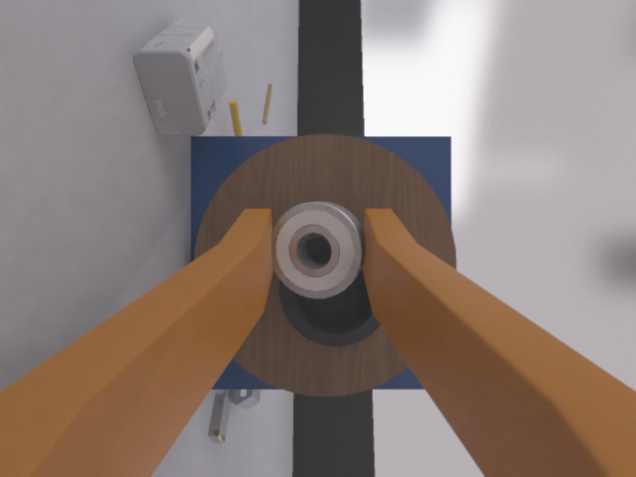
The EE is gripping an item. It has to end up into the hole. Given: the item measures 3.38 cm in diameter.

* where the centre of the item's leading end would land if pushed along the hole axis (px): [322, 246]
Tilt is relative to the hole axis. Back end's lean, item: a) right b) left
b
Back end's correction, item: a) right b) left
a
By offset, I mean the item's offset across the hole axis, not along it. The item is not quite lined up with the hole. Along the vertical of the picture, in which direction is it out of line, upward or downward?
Upward
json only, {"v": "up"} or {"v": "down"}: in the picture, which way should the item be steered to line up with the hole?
{"v": "down"}
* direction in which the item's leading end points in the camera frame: [0.28, -0.11, 0.95]
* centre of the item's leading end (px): [322, 246]
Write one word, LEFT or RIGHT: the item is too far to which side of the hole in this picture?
LEFT
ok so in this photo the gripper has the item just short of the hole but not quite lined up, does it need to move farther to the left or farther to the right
farther to the right
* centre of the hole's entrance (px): [336, 290]
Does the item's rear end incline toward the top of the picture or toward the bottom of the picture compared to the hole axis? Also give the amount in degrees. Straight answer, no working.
down, 6 deg
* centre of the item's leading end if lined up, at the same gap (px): [337, 293]
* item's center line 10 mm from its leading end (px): [314, 250]
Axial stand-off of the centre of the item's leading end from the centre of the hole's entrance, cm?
Hard to tell when looking along the axis: probably 0 to 1.4 cm. A look from the side would help.
